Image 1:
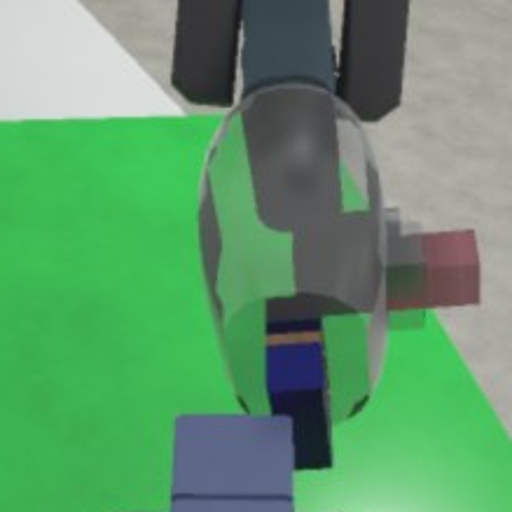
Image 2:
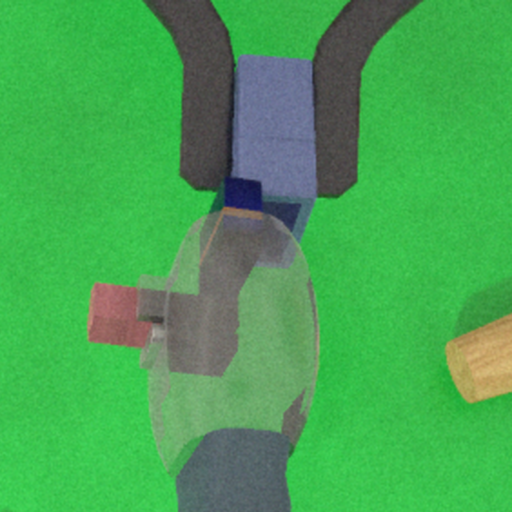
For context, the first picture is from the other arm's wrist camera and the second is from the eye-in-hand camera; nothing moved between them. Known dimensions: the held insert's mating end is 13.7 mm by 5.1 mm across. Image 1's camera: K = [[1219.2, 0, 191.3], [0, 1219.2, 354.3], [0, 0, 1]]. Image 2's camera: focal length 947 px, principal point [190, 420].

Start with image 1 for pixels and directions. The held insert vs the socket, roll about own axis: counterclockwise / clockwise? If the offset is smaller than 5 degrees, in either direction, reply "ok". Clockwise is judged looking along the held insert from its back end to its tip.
Clockwise
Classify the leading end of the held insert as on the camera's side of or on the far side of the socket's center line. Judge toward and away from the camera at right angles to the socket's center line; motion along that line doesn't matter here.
Camera's side
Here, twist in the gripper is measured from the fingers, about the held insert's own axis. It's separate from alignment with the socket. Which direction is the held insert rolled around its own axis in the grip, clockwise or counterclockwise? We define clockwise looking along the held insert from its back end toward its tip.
Clockwise
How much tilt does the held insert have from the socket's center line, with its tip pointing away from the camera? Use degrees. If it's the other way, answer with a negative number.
0.0
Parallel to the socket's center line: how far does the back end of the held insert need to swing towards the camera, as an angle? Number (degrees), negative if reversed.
0.0
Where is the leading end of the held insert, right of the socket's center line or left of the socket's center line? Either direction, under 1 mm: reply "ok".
Right
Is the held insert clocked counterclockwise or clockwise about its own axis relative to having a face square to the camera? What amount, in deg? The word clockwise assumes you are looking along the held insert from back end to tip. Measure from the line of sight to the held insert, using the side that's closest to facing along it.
Clockwise, 4.1 degrees
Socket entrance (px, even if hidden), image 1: [233, 469]
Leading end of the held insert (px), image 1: [301, 432]
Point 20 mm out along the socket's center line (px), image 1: [235, 312]
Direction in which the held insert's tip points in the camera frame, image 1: [-0.03, 0.78, -0.62]
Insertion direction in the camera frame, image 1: [-0.03, 0.78, -0.62]
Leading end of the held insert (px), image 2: [229, 206]
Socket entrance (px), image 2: [266, 233]
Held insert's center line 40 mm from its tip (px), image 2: [228, 485]
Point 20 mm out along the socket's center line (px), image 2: [268, 359]
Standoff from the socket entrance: 0.1 mm
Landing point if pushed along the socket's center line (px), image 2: [229, 205]
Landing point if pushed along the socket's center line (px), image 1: [301, 433]
